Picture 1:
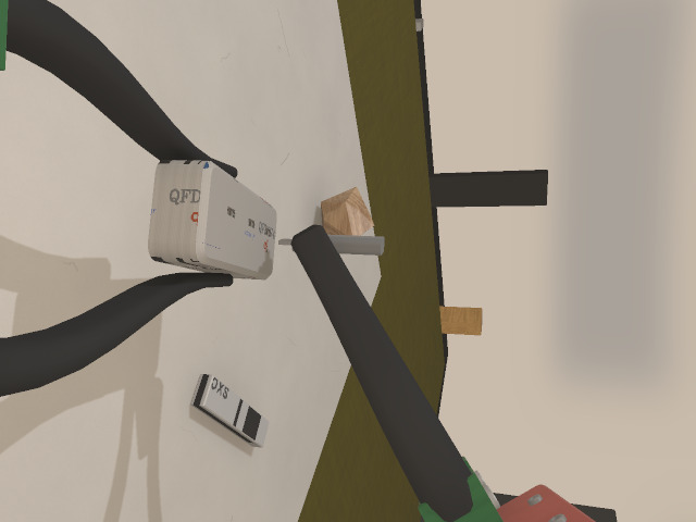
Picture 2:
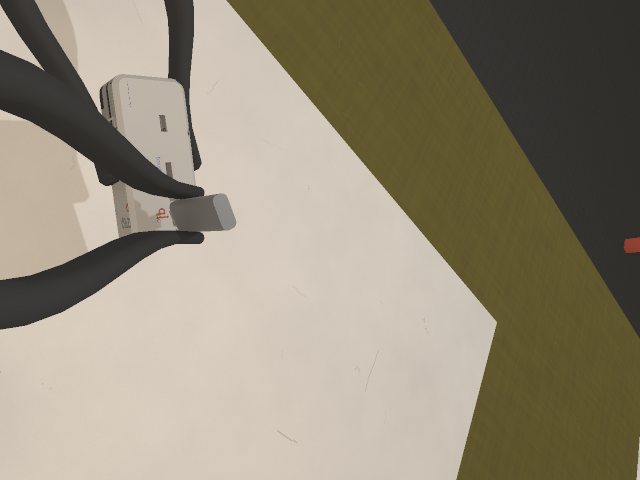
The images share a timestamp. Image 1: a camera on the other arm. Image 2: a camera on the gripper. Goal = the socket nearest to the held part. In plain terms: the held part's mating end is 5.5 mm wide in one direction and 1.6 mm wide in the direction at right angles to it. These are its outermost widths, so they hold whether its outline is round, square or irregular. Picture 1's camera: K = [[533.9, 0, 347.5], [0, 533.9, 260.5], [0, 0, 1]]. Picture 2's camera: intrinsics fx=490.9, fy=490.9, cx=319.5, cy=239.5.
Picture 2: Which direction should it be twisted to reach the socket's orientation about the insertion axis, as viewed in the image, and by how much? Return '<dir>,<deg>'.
clockwise,16

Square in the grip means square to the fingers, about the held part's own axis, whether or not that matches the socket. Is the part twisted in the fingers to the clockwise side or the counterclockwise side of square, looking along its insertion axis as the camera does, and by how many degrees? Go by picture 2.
the counterclockwise side, 24 degrees

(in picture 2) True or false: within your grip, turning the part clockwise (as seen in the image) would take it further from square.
False

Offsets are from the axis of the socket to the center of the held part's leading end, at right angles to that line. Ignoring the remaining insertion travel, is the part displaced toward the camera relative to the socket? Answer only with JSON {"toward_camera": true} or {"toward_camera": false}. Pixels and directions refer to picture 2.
{"toward_camera": true}
